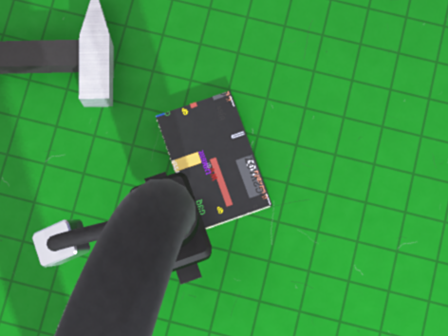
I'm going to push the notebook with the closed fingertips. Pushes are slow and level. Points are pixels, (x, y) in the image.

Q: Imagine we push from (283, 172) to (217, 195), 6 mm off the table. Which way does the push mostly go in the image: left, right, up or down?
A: left

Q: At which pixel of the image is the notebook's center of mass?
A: (213, 160)

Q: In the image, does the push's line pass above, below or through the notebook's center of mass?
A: Below it

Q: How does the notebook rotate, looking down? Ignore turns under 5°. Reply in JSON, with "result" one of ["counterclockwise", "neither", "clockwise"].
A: {"result": "clockwise"}
